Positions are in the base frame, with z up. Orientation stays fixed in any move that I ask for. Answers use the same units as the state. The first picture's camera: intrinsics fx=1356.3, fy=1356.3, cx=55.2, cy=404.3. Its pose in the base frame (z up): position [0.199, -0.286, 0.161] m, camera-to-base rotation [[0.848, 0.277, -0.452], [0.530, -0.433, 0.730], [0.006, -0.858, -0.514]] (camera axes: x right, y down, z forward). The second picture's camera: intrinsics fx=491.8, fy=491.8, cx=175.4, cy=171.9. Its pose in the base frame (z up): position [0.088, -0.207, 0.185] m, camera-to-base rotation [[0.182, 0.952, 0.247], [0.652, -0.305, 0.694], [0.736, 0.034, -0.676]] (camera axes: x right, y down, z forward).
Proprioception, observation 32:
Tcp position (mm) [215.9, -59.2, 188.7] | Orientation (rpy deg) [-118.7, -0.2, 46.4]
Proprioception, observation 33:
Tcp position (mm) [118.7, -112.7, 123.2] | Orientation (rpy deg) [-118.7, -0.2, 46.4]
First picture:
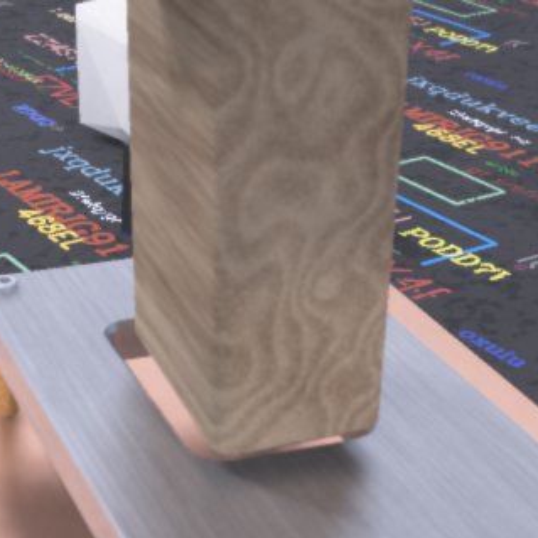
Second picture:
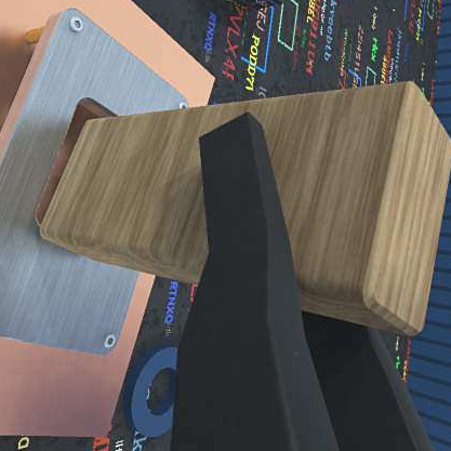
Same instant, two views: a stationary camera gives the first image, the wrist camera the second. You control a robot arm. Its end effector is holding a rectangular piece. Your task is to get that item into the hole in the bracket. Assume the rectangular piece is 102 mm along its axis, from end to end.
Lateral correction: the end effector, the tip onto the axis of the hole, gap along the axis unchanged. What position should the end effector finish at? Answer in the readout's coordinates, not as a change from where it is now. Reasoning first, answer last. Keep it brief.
Now at [118.7, -112.7, 123.2]
Move by [-4.4, 3.4, 0.0]
x: 118.7 - 4.4 = 114.3
y: -112.7 + 3.4 = -109.3
z: 123.2 + 0.0 = 123.2
=> [114.3, -109.3, 123.2]
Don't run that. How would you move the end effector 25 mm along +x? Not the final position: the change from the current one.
[25.0, 0.0, 0.0]
